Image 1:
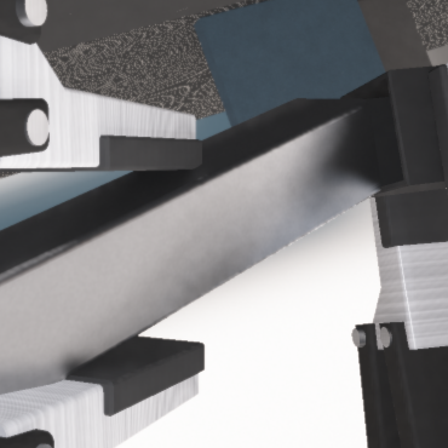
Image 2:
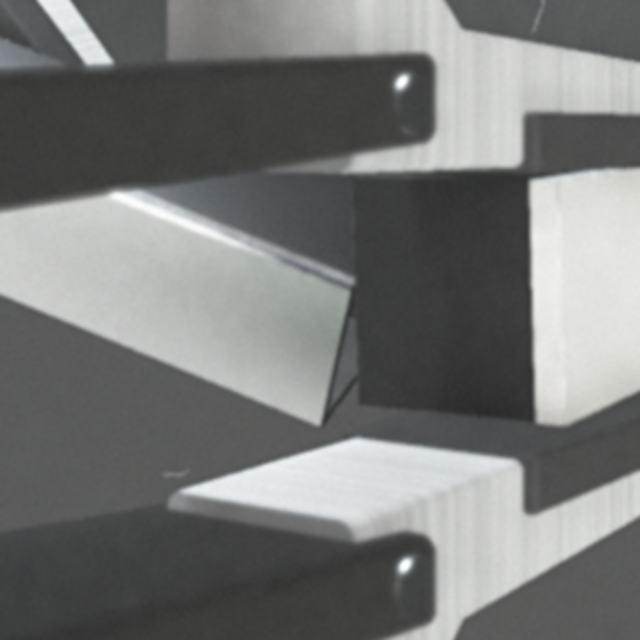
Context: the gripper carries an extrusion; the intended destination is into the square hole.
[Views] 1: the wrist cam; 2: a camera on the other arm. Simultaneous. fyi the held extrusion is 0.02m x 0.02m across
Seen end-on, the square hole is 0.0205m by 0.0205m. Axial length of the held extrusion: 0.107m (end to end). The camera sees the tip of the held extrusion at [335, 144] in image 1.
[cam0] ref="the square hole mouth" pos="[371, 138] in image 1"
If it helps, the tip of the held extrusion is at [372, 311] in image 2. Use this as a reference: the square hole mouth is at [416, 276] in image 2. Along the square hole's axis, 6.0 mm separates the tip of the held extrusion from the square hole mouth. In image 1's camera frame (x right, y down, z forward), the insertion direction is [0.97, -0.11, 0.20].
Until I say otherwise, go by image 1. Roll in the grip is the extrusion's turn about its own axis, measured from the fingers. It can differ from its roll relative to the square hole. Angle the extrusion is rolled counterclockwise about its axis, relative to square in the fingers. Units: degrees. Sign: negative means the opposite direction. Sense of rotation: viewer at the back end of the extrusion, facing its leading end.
-4.9
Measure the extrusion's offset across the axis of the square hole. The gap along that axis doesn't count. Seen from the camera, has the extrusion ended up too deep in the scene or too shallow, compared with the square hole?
Too deep
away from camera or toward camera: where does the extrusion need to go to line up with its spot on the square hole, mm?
toward camera, 4 mm
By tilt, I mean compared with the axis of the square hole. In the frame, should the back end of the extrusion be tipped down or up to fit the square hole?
up
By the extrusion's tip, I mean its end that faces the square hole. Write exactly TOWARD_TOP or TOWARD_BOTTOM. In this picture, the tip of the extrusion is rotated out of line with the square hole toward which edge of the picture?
TOWARD_TOP
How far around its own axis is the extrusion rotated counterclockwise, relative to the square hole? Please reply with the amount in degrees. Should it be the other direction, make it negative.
-18.8
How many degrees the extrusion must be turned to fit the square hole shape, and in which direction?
18.8° counterclockwise
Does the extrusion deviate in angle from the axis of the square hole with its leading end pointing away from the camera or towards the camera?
Away
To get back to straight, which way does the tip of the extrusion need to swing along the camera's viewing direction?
Toward the camera
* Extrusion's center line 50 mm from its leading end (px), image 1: [162, 233]
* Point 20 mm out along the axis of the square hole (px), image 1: [280, 148]
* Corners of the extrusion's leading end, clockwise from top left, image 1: [291, 98], [368, 99], [382, 192], [306, 184]
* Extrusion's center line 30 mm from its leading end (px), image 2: [130, 214]
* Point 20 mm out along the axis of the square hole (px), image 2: [270, 268]
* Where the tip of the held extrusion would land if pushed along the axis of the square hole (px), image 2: [418, 314]
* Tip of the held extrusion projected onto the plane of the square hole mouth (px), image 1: [362, 141]
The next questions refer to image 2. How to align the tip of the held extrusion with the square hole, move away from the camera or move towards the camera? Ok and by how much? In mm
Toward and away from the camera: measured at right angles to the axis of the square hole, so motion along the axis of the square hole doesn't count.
Towards, 1 mm
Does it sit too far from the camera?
Yes.
